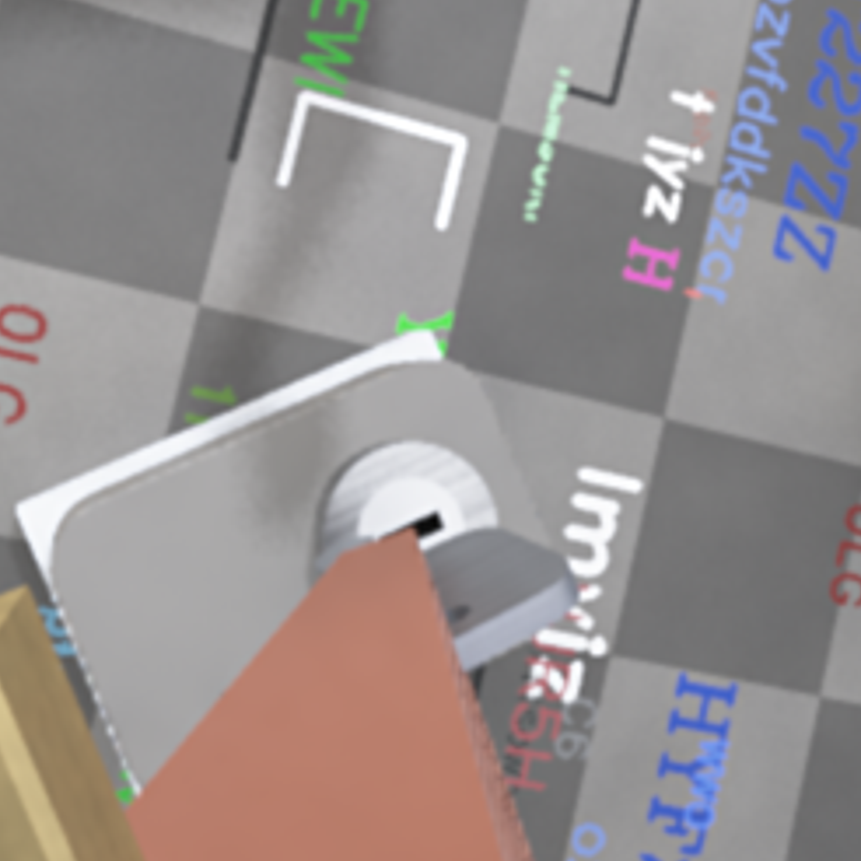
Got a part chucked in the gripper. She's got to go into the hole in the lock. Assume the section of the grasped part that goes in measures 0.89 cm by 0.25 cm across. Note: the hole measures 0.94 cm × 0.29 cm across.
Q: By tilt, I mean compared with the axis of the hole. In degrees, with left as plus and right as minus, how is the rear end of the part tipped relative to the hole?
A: -7.1°

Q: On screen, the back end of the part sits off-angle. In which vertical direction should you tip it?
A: Up

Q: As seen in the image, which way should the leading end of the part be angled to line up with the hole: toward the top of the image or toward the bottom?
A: bottom

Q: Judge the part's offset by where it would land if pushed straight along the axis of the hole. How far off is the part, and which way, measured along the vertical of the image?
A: 1.7 mm toward the bottom

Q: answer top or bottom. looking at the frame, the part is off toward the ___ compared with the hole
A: bottom

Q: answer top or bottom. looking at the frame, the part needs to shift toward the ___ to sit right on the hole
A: top

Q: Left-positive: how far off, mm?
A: 11.3 mm

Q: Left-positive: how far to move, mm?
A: -11.3 mm
